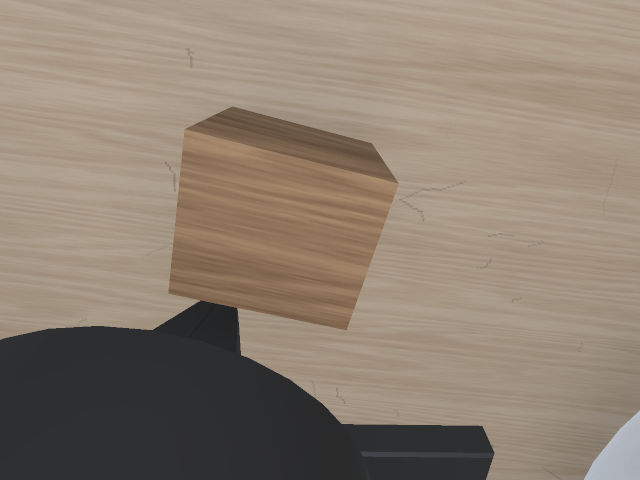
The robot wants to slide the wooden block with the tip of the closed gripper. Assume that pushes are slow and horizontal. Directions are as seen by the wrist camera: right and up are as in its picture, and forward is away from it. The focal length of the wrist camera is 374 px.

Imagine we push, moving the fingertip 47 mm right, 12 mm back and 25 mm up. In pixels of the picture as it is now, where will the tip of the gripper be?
[387, 223]

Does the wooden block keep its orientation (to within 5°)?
No
